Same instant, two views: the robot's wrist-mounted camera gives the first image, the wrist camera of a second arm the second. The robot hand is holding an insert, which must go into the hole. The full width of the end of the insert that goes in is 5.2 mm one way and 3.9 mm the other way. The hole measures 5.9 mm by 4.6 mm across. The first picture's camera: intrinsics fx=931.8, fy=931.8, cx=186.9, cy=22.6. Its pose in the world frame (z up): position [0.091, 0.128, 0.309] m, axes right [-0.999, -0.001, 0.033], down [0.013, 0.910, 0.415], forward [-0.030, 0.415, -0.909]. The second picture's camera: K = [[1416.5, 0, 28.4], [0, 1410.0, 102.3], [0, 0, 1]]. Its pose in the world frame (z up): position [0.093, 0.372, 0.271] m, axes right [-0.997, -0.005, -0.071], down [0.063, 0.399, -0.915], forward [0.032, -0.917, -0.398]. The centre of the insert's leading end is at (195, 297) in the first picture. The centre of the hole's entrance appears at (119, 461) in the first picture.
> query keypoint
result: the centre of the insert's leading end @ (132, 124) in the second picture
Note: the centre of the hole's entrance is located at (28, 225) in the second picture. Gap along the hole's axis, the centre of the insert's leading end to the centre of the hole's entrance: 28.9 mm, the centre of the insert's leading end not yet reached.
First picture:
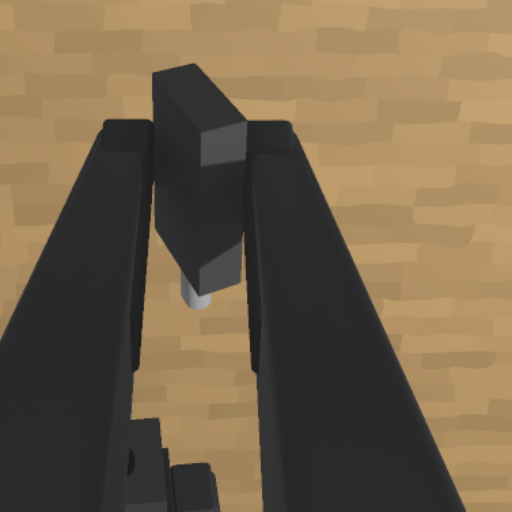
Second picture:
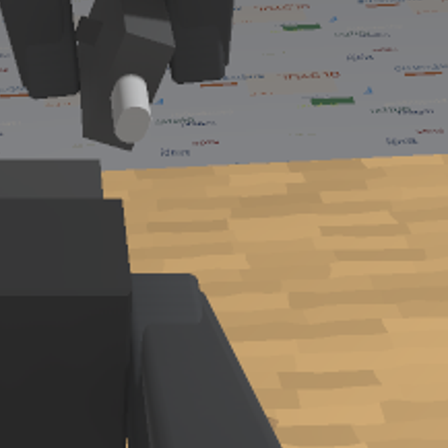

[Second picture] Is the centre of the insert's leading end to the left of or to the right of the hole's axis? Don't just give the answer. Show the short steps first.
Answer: Tip at (132, 124), hole at (28, 225)
Gap along the axis ≈ 28.9 mm
Pushed straight in, it lands at (152, 262)
Its miss has a component of 120.2 px right
Scale that way ≈ 10.2 px/mm
Offset = 120.2 / 10.2 = 11.8 mm
Final answer: Right
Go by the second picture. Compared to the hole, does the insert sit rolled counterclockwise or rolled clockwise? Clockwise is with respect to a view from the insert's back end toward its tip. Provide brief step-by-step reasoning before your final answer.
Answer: Across its tip, its midline runs from (117, 120) to (148, 129)
Matched to the hole, that would run from (116, 124) to (149, 124)
So it's rolled about 19° counterclockwise
Final answer: Counterclockwise
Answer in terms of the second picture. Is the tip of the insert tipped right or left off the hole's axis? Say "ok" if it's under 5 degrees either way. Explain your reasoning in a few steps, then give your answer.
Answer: Tip at (132, 124)
30 mm back along its center line: (118, 20)
If it were straight, that would be at (118, 20)
The difference has a component of 0.0 px right
At about 7.38 px/mm, that's 0.0 / 7.38 = 0.0 mm
Its back end leans asin(0.0 / 30) = 0° that way
Final answer: ok
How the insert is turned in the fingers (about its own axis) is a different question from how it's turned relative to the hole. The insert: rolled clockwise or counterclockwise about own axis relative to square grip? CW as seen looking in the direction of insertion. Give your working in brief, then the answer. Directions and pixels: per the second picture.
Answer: Across its tip, its midline runs from (117, 120) to (148, 129)
Square in the fingers, that would run from (116, 126) to (149, 123)
So it's rolled about 26° counterclockwise
Final answer: Counterclockwise
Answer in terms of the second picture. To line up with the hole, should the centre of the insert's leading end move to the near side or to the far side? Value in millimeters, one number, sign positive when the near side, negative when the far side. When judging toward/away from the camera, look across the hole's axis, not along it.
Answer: 5.3
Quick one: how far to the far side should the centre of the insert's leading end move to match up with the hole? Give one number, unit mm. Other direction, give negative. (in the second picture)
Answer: -5.3
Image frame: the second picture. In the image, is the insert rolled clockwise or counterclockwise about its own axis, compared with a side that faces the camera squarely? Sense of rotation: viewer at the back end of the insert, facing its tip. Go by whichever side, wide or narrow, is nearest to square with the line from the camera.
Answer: Counterclockwise
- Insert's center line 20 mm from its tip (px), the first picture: (196, 188)
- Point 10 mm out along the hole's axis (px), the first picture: (117, 417)
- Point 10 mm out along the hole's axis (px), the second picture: (28, 173)
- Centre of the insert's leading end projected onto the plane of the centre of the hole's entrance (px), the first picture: (194, 430)
